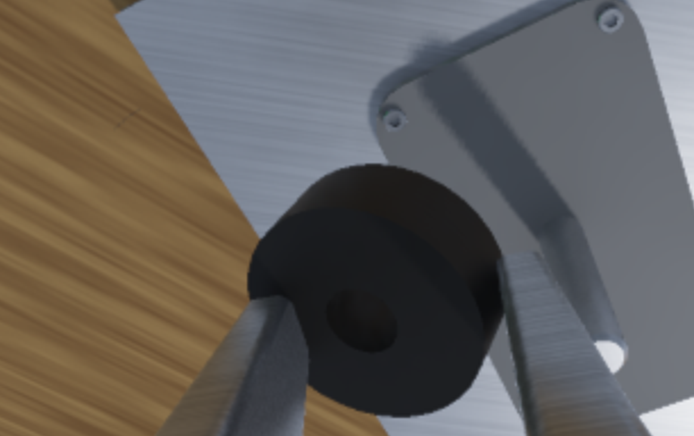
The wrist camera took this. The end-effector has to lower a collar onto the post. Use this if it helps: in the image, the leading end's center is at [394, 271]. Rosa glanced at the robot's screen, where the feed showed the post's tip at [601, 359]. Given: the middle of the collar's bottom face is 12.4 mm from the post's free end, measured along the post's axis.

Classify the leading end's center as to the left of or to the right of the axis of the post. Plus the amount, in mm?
Left, 30 mm
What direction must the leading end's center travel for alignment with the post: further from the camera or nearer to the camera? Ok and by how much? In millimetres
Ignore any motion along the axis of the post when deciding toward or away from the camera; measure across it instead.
Further, 33 mm
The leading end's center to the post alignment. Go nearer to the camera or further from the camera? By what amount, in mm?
Further, 33 mm
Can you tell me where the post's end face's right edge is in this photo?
[623, 355]
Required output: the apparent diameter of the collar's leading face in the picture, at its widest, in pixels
235 px
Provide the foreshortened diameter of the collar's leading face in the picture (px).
182 px
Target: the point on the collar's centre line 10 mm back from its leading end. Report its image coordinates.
[369, 310]
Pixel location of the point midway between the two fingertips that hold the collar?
[399, 309]
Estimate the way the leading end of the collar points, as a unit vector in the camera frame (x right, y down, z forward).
[0.34, -0.59, 0.73]
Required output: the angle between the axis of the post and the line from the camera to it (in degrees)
39.0°
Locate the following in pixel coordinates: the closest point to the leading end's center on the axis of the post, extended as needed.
[615, 404]
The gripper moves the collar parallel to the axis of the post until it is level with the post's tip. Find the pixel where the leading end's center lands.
[395, 232]
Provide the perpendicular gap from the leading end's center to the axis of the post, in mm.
45 mm
